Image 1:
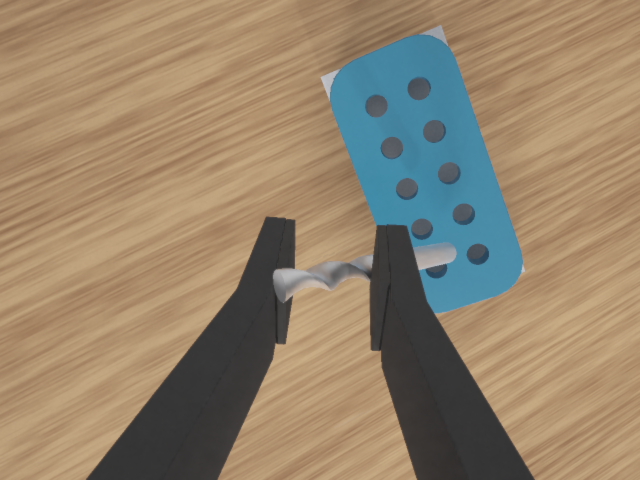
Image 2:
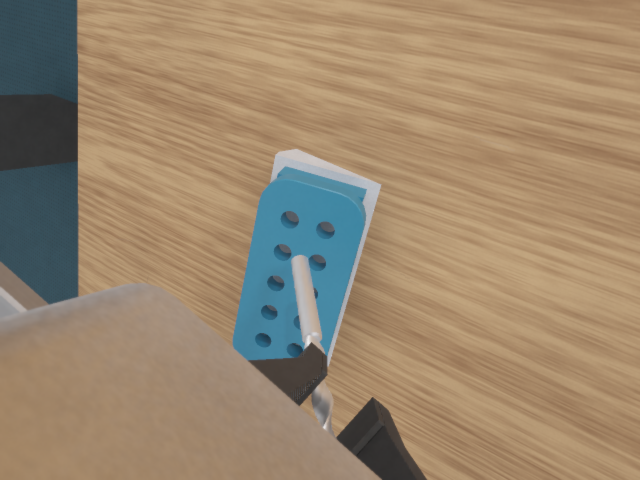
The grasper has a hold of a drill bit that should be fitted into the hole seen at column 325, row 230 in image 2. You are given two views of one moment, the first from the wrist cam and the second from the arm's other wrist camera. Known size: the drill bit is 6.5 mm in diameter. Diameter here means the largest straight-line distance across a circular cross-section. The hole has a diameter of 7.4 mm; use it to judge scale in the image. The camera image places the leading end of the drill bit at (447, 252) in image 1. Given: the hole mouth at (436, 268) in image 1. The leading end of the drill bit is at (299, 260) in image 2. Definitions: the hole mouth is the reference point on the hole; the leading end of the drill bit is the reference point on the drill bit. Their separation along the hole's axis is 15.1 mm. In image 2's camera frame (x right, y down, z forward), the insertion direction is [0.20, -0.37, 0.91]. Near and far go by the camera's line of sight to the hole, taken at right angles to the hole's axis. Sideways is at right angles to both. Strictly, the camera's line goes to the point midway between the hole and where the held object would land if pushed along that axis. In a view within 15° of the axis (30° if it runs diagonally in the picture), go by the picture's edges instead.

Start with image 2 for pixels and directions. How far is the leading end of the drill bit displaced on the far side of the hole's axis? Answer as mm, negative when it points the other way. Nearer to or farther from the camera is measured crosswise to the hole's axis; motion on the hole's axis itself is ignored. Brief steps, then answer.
Image 2: leading end at (299, 260), hole at (325, 230)
Image 1: leading end at (447, 252), hole at (436, 268)
Let g be the gap along the axis, d the offset away from image 2's camera, and s the offset to the right in image 2
s ≈ -3.2 mm
In image 2 it looks 14.2 mm out along the axis: 0.4 g + 0.92 d + 0.02 s = 14.2
In image 1 it looks -3.9 mm out along the axis: 0.27 g - 0.95 d - 0.14 s = -3.9
Solving: g = 15.2 mm, d = 8.9 mm
So: 8.9
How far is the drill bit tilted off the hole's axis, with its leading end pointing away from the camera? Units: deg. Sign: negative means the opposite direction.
-12
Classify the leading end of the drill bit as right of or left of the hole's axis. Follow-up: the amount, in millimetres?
left, 3.2 mm
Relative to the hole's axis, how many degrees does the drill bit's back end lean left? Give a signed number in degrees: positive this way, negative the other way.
-27
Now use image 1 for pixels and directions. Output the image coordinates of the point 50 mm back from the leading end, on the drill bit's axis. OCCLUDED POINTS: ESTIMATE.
(363, 269)
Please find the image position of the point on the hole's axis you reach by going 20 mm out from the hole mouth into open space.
(440, 285)
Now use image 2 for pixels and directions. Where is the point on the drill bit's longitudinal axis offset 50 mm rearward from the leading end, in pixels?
(318, 377)
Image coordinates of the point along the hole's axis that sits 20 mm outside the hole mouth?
(314, 250)
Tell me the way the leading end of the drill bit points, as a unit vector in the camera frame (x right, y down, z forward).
[-0.14, -0.69, 0.71]
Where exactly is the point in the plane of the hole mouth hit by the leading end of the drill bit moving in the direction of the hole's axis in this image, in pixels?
(308, 244)
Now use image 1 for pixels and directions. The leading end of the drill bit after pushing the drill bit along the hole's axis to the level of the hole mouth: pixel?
(443, 241)
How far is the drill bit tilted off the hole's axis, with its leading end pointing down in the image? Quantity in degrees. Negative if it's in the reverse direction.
7
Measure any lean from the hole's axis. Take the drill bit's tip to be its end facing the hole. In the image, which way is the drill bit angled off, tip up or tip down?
Tip down
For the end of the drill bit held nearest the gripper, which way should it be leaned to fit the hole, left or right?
right
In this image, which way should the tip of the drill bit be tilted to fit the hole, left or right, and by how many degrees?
Left, 28 degrees
